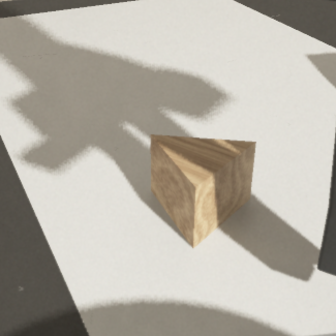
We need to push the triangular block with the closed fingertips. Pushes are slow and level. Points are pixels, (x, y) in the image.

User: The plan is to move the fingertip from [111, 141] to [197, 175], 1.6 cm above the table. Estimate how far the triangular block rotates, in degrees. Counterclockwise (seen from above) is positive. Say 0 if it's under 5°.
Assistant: 0
